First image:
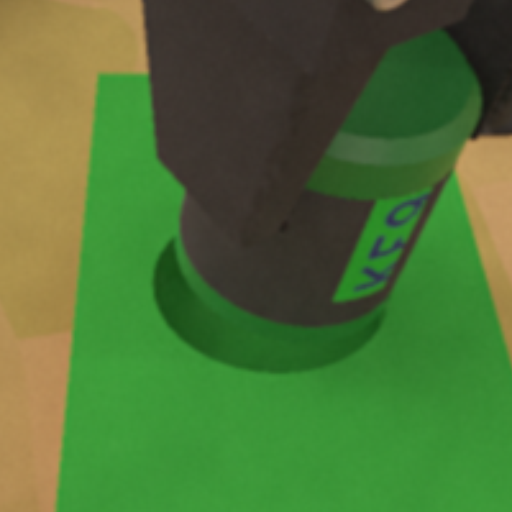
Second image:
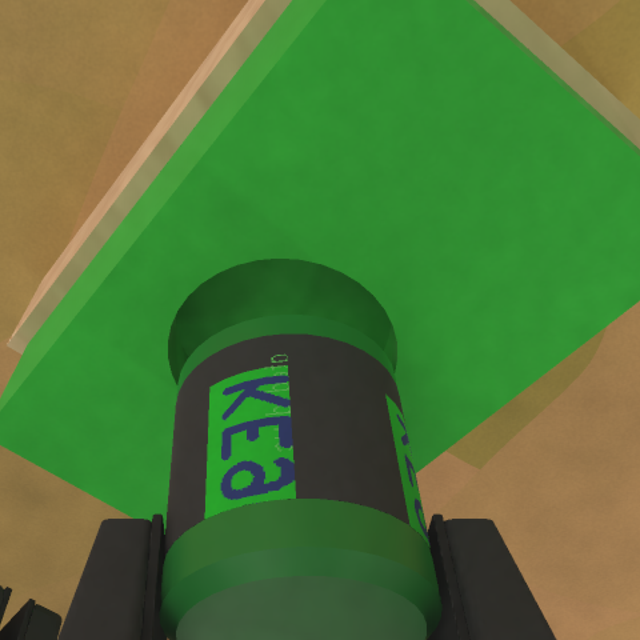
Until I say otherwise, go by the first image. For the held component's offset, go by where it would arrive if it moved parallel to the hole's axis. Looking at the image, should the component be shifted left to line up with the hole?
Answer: Yes
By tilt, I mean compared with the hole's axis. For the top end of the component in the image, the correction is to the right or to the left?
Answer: left
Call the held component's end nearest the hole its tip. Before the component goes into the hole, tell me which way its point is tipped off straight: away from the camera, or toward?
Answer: Away
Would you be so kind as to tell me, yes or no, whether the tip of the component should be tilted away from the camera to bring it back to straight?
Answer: No
